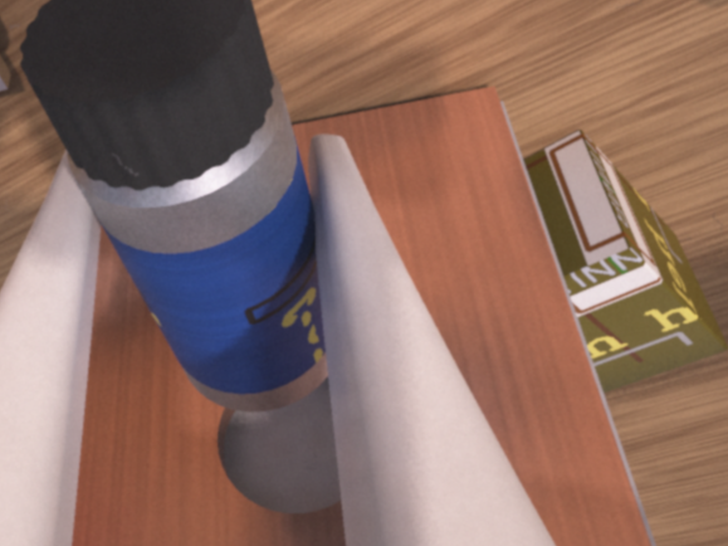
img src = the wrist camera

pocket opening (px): (296, 432)
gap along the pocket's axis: 27.3 mm
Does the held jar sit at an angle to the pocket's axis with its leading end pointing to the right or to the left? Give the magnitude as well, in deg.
0.1 degrees right
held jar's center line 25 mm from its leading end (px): (221, 240)
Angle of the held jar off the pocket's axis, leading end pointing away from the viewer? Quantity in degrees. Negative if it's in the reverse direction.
0.1
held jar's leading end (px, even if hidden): (262, 341)
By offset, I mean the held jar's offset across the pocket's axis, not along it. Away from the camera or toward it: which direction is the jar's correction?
Toward the camera.
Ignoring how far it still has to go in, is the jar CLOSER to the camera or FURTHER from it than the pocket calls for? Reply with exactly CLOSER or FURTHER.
FURTHER
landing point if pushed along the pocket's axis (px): (296, 424)
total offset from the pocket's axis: 1.5 mm
